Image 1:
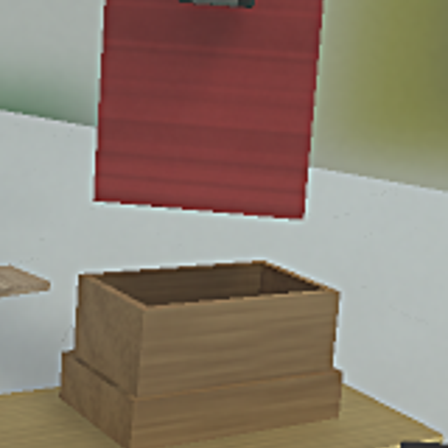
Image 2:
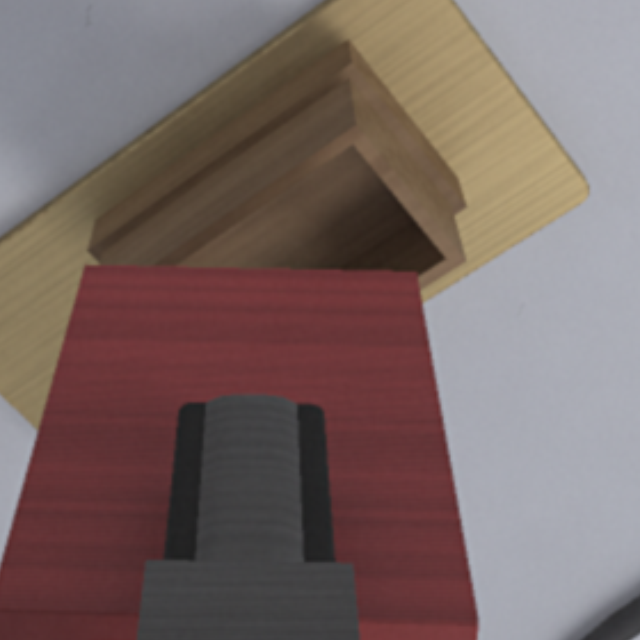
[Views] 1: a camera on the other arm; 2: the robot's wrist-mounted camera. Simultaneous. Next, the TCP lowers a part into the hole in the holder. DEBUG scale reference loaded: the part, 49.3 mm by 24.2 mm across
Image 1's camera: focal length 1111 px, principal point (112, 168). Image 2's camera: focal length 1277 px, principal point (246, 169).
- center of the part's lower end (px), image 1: (201, 201)
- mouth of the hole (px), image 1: (209, 282)
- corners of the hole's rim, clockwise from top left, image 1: (91, 276), (262, 262), (326, 289), (147, 306)
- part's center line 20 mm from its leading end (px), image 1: (207, 119)
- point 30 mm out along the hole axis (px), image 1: (220, 161)
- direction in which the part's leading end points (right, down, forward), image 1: [-0.06, 0.98, 0.17]
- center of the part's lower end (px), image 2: (249, 335)
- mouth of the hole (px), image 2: (274, 285)
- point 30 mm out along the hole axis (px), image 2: (274, 391)
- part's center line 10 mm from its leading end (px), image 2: (247, 373)
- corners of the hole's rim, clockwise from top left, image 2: (107, 312), (352, 144), (446, 258), (204, 413)
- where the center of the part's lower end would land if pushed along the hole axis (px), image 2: (251, 271)
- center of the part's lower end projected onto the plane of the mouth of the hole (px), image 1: (194, 278)

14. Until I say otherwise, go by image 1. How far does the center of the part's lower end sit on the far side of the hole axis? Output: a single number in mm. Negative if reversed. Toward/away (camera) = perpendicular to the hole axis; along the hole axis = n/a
2.9

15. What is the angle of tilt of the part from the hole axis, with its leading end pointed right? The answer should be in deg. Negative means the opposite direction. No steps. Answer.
1

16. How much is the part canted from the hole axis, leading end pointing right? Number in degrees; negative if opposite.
1

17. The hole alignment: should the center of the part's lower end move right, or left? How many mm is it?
right, 3.7 mm

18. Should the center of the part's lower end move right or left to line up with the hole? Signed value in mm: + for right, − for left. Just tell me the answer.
3.7

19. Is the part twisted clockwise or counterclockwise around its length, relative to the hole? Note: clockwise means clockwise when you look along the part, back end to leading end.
clockwise

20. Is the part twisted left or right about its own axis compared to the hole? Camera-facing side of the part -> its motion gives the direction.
left

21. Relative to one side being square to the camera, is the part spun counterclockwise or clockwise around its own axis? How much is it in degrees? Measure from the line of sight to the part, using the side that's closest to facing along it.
clockwise, 4°
